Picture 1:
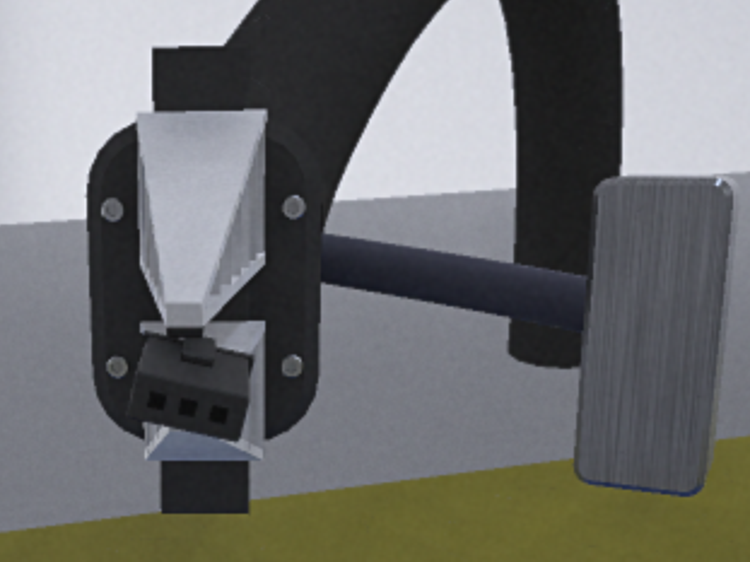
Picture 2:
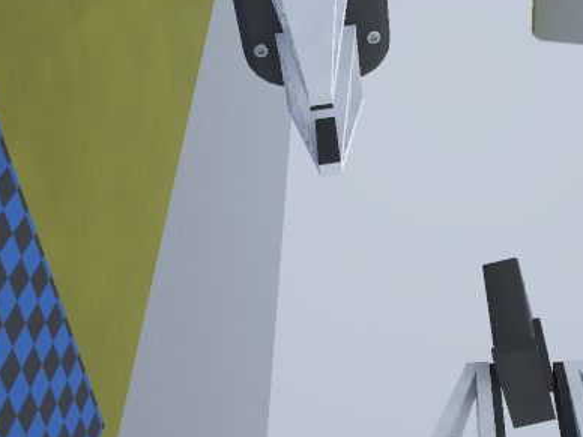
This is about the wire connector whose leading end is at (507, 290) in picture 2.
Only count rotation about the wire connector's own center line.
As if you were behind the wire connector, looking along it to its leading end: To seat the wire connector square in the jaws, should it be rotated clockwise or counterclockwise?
clockwise

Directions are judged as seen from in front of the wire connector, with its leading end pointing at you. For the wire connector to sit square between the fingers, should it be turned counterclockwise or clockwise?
counterclockwise

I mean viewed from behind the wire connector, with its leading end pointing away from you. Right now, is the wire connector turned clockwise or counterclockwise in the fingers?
counterclockwise

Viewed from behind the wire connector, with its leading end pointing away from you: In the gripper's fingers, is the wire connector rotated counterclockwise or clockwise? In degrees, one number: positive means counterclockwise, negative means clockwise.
13

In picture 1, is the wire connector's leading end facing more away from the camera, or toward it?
toward
